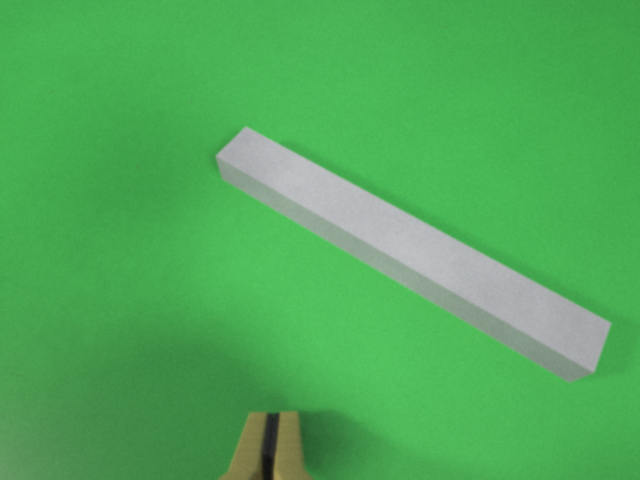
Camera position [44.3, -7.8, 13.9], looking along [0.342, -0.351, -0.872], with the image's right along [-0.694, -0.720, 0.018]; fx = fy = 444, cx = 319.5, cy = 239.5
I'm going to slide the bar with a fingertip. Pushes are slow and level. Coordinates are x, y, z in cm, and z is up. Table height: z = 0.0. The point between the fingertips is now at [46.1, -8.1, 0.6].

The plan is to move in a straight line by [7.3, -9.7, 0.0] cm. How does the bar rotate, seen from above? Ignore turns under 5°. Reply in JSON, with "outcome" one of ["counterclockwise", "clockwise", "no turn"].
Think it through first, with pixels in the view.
The push goes from [274, 427] to [336, 112].
In the view, it goes mostly up.
The center of mass is at [391, 241].
The push's line passes left of the center of mass.
Pushing up, left of the center of mass, turns it clockwise.
Answer: {"outcome": "clockwise"}
